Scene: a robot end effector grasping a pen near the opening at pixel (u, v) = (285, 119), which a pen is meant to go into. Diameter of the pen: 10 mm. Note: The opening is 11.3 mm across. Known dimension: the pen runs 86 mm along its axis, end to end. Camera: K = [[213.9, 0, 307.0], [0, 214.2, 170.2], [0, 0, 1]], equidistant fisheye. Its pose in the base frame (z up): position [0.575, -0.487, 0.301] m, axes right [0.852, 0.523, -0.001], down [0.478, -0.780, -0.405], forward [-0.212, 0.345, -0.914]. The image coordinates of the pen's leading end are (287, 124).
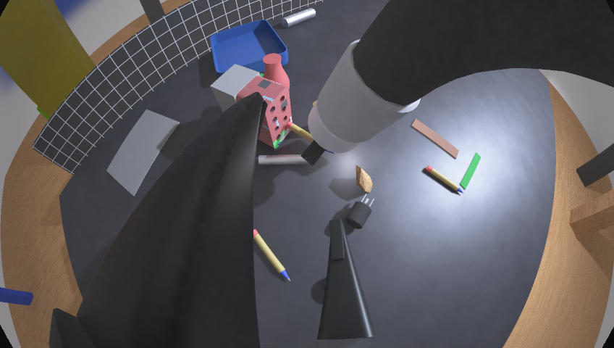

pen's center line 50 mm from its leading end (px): (314, 140)
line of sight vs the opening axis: 66°
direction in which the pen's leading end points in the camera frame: [-0.81, -0.55, 0.23]
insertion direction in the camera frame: [-0.85, -0.48, 0.21]
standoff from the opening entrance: 4.3 mm
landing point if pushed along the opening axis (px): (285, 122)
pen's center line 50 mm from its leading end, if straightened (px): (316, 138)
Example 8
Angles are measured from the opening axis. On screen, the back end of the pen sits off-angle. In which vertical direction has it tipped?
Down
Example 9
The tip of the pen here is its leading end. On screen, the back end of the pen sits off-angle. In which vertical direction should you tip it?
Up
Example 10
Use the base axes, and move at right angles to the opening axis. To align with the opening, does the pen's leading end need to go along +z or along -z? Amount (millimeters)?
Hard to tell from this view: probably between 5.0 mm +z and 16.0 mm +z. A closer look or another angle would help.
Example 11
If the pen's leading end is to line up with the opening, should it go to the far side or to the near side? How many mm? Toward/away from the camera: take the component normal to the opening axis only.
Can't tell exactly from this view: somewhere between 17.0 mm to the near side and 2.0 mm to the near side. A closer look or another angle would help.
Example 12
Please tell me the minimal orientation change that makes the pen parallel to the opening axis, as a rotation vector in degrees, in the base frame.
[0, -1, 5]
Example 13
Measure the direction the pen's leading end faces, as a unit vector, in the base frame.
[-1.00, 0.08, 0.01]
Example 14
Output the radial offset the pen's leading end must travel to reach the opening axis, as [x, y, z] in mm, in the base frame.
[0.0, 0.3, 9.2]
